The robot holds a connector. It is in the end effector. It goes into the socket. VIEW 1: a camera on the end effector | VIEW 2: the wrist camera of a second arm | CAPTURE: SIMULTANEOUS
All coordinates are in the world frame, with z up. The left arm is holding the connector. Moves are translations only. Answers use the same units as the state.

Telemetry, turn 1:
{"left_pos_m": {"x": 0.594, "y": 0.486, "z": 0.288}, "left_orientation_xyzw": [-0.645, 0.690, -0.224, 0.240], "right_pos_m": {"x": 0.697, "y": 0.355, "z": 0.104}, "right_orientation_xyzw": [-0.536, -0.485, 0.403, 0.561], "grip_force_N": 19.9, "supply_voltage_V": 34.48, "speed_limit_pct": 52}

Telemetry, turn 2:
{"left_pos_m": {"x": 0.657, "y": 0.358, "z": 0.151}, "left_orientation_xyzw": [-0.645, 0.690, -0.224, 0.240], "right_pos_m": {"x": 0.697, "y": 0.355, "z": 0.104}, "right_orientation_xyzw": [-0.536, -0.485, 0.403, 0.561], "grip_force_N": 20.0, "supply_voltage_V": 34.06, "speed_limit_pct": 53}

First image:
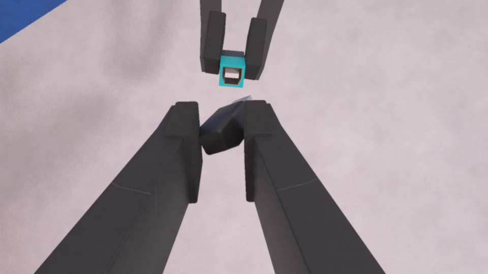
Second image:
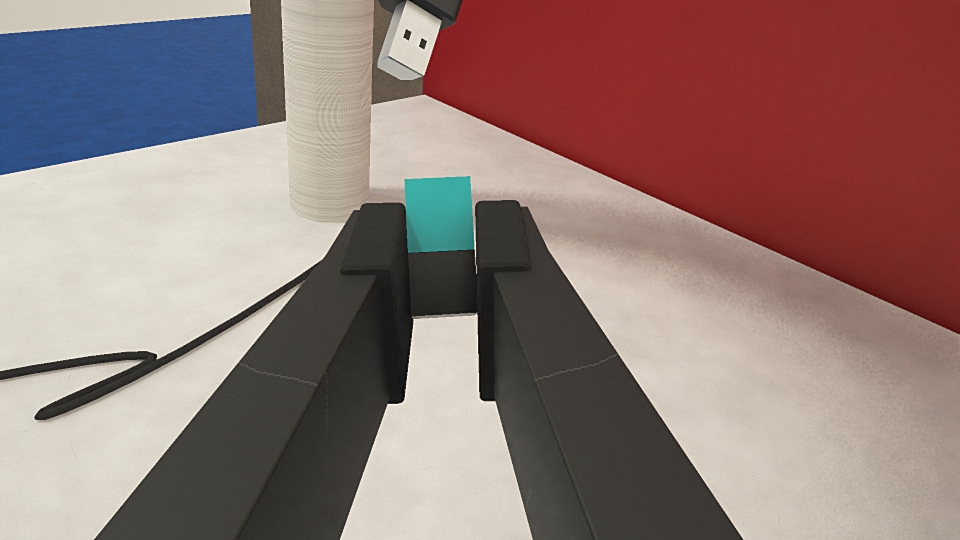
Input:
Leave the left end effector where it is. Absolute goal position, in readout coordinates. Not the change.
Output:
{"x": 0.657, "y": 0.358, "z": 0.151}

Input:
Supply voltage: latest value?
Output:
34.06 V
